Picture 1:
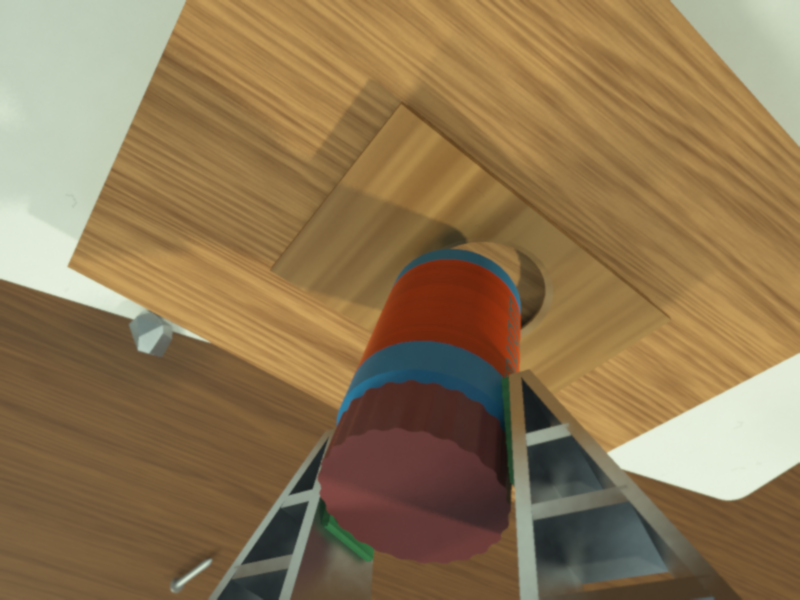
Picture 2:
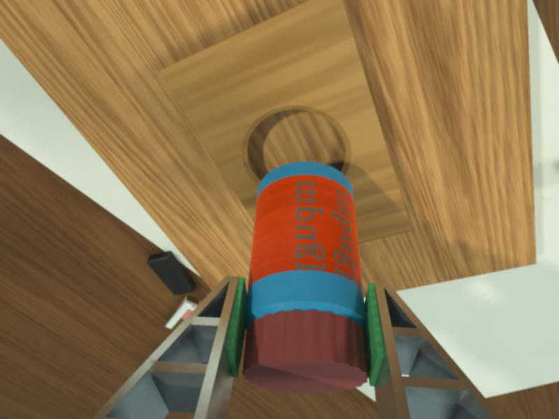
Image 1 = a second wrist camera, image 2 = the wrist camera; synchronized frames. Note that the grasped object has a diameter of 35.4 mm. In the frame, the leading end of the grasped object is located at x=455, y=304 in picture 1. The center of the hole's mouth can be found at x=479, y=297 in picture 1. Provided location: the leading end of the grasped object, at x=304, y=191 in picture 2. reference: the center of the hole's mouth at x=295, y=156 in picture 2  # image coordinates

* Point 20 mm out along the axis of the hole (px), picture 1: x=482, y=345
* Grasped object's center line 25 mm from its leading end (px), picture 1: x=443, y=357
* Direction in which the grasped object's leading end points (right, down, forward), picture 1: [0.20, -0.50, 0.84]
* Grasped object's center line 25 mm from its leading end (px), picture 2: x=304, y=247
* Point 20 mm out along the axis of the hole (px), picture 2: x=293, y=188
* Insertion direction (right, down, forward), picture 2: [0.08, -0.64, 0.76]
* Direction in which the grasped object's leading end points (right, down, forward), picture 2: [0.04, -0.78, 0.62]
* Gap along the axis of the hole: 10.3 mm
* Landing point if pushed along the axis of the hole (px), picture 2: x=305, y=176
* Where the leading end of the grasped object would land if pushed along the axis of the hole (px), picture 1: x=455, y=281
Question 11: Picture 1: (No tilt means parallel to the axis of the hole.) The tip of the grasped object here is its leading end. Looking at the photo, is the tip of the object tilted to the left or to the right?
To the right.
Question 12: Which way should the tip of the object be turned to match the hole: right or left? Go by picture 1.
Left
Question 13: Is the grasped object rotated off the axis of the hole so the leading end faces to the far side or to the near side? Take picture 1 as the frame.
Far side
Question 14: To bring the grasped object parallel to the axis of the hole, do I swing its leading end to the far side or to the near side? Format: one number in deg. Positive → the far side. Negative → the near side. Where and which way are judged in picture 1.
-10
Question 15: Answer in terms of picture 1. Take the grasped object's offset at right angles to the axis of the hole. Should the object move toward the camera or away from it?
away
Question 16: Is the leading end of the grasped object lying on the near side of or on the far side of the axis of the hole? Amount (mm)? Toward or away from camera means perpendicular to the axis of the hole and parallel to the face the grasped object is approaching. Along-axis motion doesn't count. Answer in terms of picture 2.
Far side, 8.7 mm
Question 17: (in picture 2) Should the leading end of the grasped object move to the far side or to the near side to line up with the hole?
Near side
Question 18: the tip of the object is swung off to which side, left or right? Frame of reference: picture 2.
left
